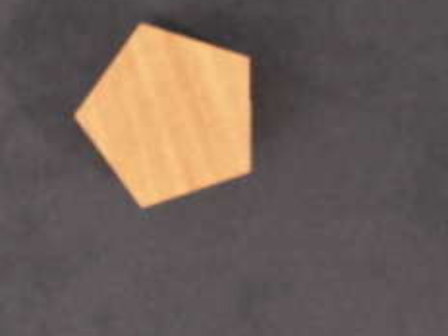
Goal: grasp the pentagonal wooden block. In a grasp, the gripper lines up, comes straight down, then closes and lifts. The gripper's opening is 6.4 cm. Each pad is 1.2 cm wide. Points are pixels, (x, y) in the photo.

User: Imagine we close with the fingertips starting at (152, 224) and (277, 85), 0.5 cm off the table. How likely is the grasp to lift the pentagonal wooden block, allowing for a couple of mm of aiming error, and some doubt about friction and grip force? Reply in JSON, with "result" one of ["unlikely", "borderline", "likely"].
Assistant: {"result": "borderline"}
